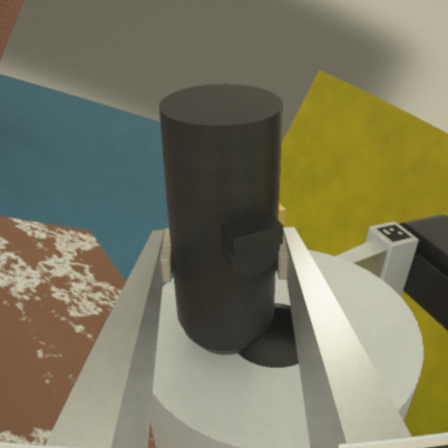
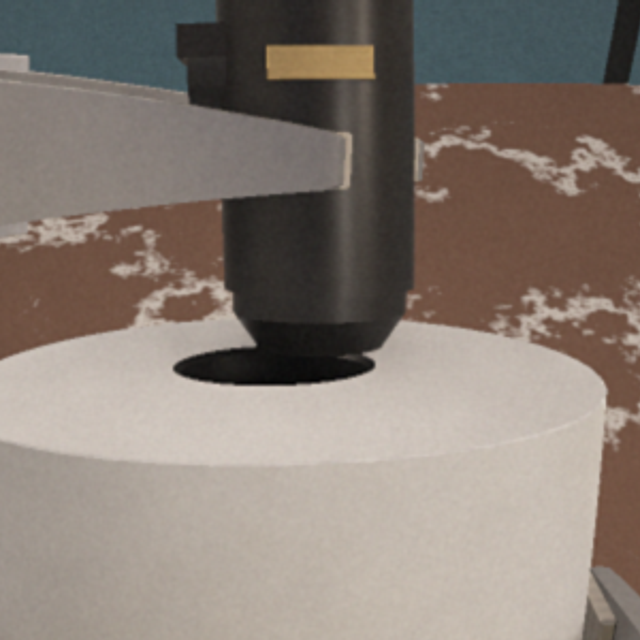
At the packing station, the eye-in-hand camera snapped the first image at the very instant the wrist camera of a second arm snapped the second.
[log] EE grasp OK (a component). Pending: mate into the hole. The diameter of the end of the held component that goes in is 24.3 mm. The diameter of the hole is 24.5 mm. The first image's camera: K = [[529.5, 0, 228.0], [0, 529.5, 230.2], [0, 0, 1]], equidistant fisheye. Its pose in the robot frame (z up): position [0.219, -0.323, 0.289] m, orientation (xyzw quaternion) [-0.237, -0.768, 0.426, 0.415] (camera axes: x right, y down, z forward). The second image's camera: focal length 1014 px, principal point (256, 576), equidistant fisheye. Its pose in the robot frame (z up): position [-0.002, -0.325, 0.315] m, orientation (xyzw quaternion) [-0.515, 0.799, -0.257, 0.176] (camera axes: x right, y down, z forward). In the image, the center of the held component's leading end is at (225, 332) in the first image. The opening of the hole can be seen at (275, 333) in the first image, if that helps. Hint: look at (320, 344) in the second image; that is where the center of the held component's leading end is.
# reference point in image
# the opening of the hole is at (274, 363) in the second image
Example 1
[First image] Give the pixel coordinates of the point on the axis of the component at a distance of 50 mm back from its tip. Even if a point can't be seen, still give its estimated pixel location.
(222, 174)

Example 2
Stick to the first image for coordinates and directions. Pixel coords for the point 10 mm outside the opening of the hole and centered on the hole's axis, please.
(276, 307)

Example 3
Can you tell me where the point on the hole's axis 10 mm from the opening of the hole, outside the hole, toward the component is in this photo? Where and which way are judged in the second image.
(272, 287)

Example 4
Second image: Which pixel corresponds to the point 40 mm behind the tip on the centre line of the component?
(315, 60)

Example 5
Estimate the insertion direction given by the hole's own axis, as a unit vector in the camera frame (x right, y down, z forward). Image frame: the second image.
[0.03, 0.92, 0.40]

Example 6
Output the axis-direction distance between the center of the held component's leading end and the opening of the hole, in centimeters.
0.02 cm

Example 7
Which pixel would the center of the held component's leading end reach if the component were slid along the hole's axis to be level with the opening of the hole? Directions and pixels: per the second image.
(320, 345)

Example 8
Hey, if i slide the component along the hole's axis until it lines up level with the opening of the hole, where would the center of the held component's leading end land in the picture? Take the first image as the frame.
(225, 332)

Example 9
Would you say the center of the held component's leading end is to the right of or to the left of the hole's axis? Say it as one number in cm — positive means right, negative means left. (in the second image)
+0.62

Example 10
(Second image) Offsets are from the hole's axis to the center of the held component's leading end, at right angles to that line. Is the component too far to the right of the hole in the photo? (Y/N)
Y

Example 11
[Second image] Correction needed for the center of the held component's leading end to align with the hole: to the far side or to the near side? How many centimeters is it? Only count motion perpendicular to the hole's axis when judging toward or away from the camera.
near side, 1.25 cm

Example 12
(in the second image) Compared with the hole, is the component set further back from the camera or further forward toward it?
Further back

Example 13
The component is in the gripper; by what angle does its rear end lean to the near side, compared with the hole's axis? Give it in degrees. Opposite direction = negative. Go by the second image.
0.0
